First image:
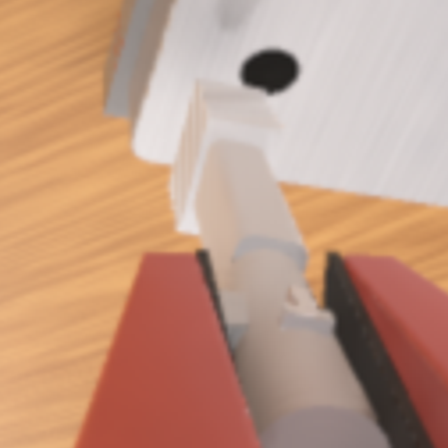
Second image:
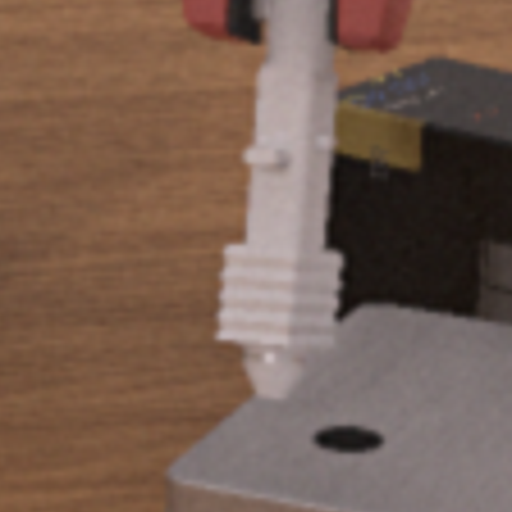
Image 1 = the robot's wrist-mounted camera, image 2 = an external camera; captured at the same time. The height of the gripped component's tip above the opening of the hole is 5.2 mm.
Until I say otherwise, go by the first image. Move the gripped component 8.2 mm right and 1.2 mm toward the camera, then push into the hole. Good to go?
No. Swing the gripped component's rear end 4.4 degrees left and 18.5 degrees away from the camera, pivoting on its leading end. Then make that move, and push it straight in.
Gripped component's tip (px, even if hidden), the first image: (210,121)
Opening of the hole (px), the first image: (269,72)
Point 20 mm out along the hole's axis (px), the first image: (302,196)
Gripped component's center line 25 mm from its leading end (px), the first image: (245,230)
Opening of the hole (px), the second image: (348,439)
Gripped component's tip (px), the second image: (271,397)
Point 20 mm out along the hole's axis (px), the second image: (355,259)
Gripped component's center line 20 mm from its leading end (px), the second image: (287,204)
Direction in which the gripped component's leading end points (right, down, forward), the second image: [-0.08, 0.99, 0.06]
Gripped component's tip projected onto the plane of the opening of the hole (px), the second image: (270,443)
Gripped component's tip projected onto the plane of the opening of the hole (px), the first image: (205,92)
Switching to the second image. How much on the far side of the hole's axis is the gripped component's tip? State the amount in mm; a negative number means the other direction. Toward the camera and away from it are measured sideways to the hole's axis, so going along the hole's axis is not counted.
-1.9
